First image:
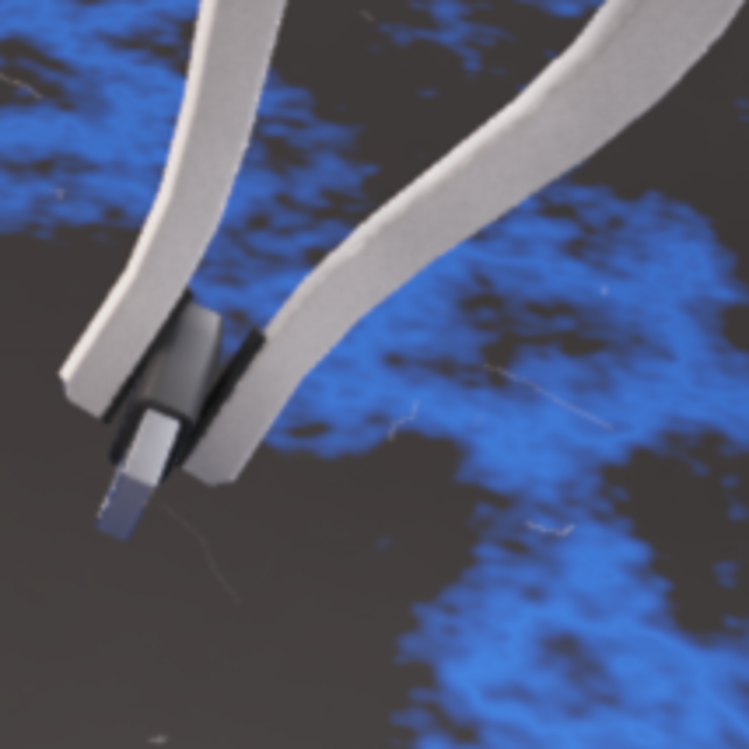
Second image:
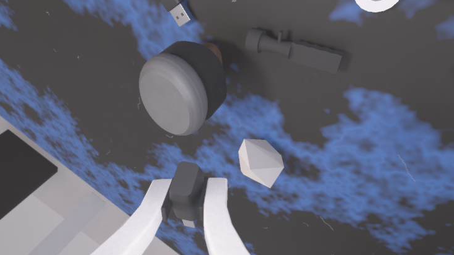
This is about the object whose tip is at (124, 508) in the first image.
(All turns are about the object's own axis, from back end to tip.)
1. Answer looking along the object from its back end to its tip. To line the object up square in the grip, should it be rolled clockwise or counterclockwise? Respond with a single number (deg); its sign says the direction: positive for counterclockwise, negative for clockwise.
13

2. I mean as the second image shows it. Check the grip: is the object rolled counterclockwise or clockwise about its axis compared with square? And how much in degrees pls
13 degrees clockwise

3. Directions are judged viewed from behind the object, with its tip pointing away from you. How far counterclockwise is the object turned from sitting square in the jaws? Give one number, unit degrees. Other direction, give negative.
-13
